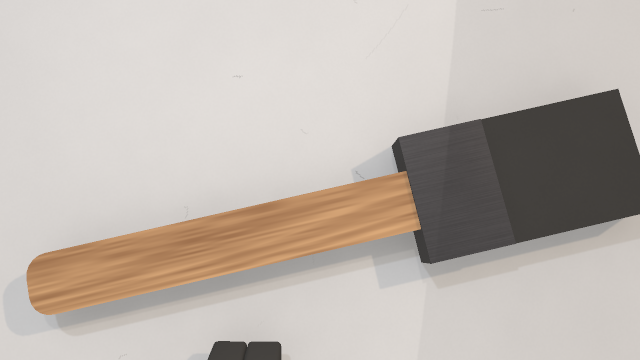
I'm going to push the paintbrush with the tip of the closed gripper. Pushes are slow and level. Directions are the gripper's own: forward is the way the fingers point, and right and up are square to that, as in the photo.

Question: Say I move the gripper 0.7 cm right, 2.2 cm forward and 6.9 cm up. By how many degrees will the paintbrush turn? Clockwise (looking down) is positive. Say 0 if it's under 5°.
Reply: 32

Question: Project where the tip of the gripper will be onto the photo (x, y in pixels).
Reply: (276, 119)
